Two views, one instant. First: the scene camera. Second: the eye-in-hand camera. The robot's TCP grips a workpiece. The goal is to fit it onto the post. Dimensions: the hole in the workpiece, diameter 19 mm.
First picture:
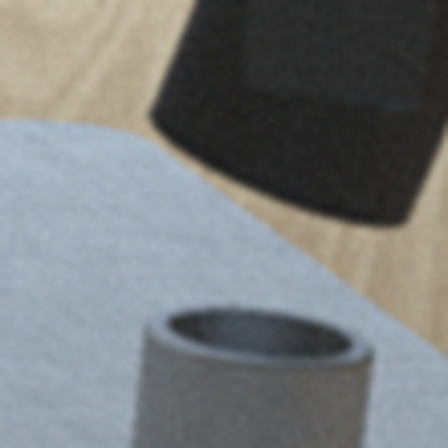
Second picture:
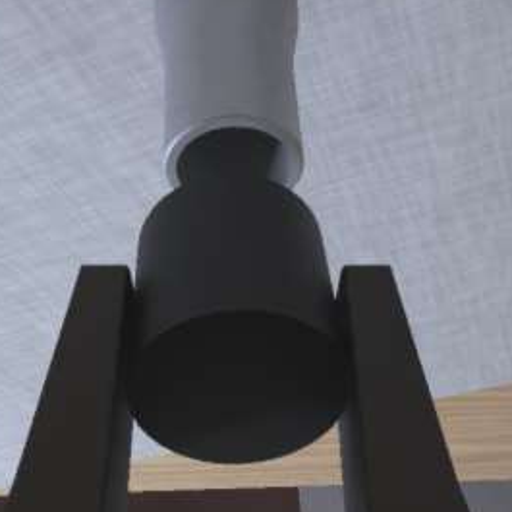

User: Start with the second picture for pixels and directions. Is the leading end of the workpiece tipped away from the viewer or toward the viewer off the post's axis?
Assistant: away

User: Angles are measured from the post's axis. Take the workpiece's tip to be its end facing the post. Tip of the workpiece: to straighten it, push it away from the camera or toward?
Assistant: Toward

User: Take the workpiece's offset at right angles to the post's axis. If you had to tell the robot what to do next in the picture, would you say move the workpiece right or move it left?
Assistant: I'd say move it right.

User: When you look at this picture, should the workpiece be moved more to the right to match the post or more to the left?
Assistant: right
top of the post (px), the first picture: (259, 333)
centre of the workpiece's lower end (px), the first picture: (277, 169)
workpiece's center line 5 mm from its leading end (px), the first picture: (302, 110)
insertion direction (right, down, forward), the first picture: [-0.08, 0.97, 0.23]
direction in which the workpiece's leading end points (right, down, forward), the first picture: [-0.35, 0.90, 0.26]
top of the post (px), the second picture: (233, 169)
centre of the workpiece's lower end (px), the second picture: (230, 251)
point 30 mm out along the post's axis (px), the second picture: (244, 380)
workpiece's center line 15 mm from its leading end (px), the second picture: (235, 339)
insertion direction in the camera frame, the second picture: [-0.04, -0.85, 0.53]
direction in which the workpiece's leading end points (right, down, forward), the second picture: [-0.04, -0.67, 0.74]
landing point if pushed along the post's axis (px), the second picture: (226, 170)
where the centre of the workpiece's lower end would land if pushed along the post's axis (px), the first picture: (258, 330)
